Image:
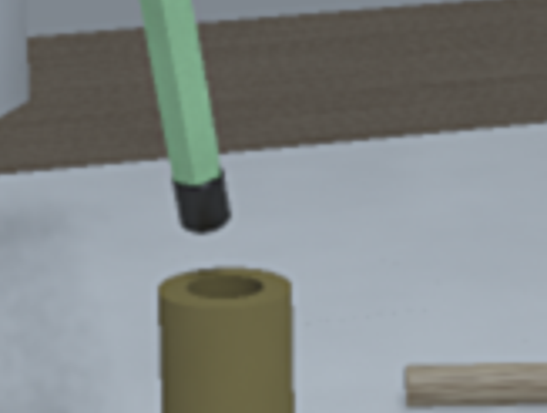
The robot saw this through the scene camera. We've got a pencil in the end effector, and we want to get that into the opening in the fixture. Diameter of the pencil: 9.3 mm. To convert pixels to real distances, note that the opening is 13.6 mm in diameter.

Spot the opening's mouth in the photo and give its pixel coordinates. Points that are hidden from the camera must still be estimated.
x=225, y=287
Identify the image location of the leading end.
x=206, y=223
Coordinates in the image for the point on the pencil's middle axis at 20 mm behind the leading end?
x=188, y=126
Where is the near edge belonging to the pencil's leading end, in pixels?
x=207, y=234
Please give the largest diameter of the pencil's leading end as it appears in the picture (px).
41
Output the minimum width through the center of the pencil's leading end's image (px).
22
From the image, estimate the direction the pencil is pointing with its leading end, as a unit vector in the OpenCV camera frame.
[0.13, 0.85, 0.52]
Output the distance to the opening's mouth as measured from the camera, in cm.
53.4 cm
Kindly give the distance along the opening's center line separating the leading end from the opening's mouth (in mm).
9.5
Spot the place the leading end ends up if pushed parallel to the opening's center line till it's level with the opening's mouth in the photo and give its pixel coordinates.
x=207, y=275
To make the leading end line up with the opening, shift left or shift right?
right
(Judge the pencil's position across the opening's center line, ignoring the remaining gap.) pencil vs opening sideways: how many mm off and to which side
3.0 mm, left
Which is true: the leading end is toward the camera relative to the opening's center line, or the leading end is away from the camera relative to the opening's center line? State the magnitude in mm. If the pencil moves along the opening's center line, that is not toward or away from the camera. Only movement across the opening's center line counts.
7.3 mm away
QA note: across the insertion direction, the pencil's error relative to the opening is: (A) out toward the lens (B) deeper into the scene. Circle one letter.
B
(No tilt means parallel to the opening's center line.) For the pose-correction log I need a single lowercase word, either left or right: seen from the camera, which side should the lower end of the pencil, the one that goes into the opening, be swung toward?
left
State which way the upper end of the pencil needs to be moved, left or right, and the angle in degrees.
Right, 7 degrees
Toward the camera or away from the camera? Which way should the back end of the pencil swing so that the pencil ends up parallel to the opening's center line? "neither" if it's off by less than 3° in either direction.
away
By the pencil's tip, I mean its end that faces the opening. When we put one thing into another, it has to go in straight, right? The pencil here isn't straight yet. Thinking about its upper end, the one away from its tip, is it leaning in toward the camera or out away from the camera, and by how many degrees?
In toward the camera, 16 degrees.
